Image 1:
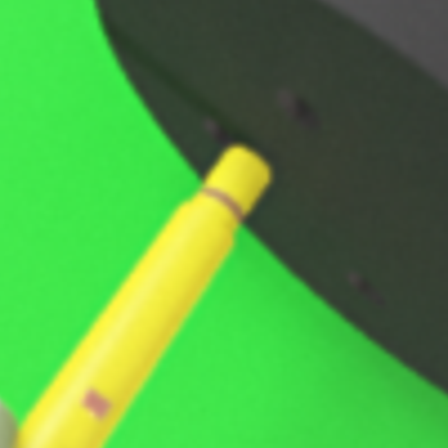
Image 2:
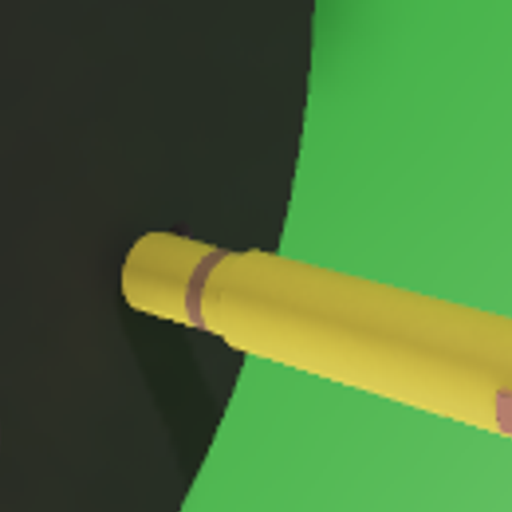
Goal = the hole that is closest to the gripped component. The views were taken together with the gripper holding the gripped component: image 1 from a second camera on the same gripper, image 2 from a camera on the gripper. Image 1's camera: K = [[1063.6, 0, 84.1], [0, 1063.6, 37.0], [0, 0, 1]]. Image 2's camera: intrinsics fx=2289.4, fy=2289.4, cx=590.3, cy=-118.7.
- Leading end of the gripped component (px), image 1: (249, 164)
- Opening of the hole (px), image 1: (220, 135)
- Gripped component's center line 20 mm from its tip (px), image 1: (172, 275)
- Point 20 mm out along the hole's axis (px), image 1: (128, 230)
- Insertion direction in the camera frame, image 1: [0.70, -0.66, 0.26]
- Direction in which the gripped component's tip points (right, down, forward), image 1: [0.58, -0.69, 0.44]
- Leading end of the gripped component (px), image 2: (148, 269)
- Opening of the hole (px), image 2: (173, 259)
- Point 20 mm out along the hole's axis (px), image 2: (374, 309)
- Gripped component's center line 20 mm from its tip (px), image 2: (331, 324)
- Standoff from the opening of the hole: 2 mm
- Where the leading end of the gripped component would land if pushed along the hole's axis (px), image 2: (124, 263)
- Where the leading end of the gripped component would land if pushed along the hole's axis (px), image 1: (259, 152)
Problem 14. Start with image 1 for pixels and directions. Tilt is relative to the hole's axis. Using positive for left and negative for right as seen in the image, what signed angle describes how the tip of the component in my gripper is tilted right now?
8°
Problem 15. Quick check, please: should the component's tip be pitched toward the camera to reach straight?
Yes
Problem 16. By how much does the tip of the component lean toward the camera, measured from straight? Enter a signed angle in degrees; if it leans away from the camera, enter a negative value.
-10°
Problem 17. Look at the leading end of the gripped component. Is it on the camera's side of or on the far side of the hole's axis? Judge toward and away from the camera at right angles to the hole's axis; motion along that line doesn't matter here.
Camera's side
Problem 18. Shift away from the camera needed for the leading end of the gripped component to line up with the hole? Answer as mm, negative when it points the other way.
7
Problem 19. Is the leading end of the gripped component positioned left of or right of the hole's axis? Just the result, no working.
Right
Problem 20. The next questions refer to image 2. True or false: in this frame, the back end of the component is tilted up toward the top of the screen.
False
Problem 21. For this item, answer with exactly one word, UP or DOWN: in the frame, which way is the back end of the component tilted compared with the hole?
DOWN
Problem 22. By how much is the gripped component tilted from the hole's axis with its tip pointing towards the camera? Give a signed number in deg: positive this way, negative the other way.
-13
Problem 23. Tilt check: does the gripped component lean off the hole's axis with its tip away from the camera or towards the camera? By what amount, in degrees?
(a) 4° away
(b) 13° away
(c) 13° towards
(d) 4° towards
b
